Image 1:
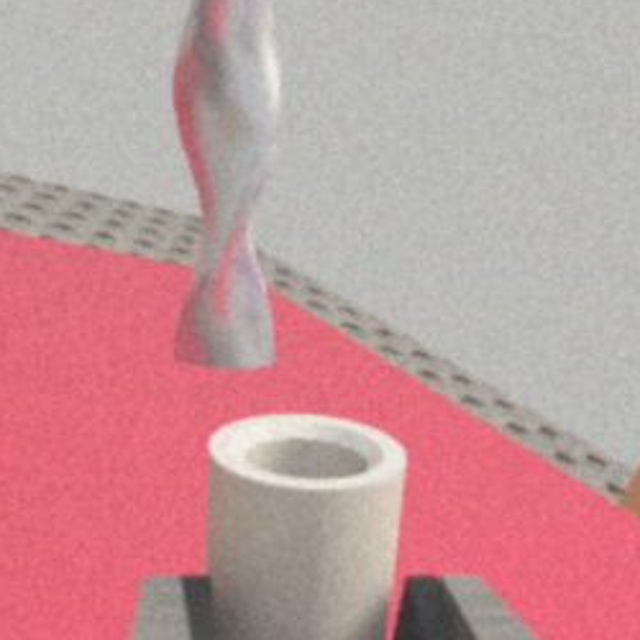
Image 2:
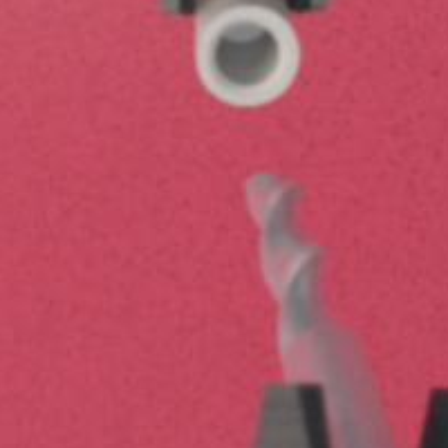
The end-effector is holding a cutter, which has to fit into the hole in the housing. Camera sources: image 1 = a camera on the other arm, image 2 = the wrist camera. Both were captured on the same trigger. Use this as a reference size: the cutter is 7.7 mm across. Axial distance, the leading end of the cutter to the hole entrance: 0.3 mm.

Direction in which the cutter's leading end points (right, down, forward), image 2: [-0.02, -0.43, 0.90]
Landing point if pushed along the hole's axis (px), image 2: (274, 185)
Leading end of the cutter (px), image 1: (223, 359)
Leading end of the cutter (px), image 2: (275, 186)
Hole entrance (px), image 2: (247, 57)
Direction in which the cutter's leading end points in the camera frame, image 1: [0.04, 0.90, 0.42]
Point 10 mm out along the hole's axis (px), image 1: (318, 297)
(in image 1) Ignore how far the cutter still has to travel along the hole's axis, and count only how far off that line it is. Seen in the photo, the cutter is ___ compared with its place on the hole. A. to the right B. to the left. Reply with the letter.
B
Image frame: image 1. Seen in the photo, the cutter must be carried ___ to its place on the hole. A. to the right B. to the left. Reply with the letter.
A
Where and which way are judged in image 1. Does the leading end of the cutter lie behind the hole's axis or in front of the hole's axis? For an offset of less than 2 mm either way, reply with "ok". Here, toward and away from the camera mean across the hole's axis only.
Behind
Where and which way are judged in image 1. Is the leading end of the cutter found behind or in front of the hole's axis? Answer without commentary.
Behind
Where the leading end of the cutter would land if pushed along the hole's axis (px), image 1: (223, 363)
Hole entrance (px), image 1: (306, 449)
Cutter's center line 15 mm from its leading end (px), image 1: (226, 162)
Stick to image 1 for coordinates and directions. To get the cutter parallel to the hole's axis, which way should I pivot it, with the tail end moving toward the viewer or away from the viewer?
Away
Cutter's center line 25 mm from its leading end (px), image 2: (298, 272)
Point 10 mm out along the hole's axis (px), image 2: (251, 84)
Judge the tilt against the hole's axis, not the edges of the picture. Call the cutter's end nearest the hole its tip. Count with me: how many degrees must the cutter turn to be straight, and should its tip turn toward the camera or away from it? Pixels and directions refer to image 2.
2 degrees, toward the camera.
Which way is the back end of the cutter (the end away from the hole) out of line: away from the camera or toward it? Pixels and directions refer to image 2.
Toward it
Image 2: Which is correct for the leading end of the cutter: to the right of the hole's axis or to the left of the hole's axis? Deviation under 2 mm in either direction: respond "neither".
neither
